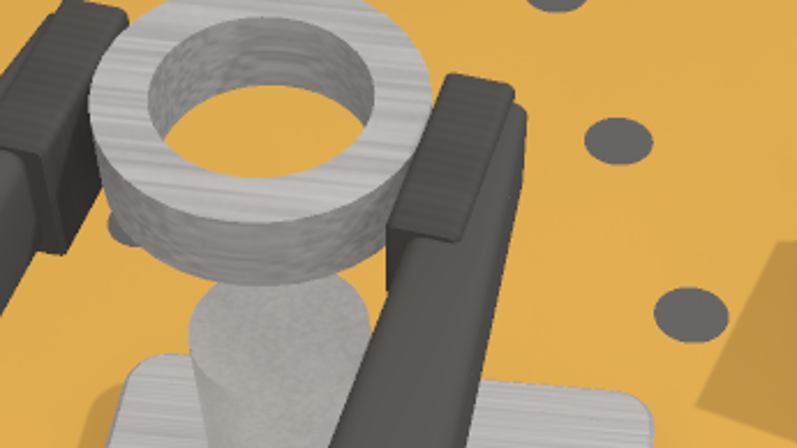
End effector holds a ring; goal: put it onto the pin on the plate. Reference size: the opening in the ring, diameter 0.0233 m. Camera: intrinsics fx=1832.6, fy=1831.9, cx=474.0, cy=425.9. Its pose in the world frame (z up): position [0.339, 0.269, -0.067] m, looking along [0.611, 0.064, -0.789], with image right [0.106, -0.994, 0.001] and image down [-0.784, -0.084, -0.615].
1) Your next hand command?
Swing the ring's upper end 3° away from the viewer, pivoting on its lower end. Shift the ring 8.1 mm toward the viewer. Then push it straight on.

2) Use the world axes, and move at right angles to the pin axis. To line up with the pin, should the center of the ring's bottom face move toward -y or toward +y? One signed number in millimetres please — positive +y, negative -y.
-1.2

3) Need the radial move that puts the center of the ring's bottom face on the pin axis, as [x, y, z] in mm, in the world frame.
[-8.1, -1.2, 0.0]

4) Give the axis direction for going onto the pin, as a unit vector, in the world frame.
[0.00, 0.00, -1.00]
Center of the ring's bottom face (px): x=267, y=162
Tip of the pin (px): x=279, y=328
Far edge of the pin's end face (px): x=271, y=262
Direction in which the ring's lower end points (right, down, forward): [-0.03, 0.58, 0.82]
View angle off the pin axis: 41°
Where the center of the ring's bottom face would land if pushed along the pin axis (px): x=280, y=274
